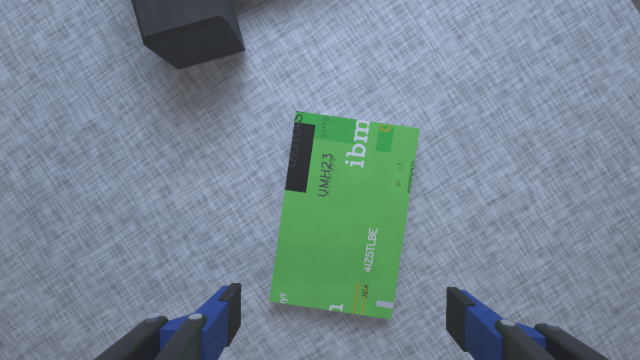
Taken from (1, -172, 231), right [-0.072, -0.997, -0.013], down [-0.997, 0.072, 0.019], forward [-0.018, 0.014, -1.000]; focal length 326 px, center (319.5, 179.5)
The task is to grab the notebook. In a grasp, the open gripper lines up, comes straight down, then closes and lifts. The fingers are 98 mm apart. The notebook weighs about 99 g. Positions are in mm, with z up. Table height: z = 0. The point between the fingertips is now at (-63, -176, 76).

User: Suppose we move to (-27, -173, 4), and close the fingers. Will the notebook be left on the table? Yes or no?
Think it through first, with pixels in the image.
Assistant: Open fingertips: (258, 212) and (398, 214)
Their height above the table: 4 mm
Way in: a finger hits the notebook at (407, 201).
Answer: Yes

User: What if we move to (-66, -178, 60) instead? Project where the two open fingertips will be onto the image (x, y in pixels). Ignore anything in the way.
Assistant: (251, 298) and (437, 301)

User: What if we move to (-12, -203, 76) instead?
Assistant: (289, 196) and (495, 199)
